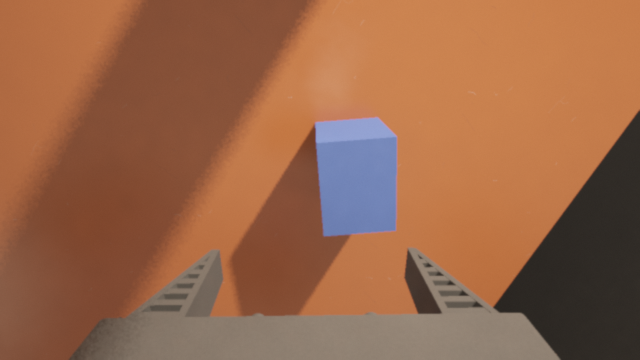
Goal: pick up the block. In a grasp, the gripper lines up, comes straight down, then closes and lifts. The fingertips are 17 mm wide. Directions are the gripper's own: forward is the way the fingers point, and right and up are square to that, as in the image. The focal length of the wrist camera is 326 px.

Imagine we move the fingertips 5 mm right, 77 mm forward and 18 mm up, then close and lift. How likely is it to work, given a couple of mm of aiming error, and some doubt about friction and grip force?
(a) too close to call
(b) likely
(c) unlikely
a

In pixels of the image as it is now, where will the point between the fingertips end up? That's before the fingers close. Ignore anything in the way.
(320, 174)

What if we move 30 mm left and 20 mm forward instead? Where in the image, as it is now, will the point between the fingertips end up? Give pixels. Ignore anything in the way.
(258, 242)

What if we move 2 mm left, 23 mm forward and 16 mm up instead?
(310, 212)
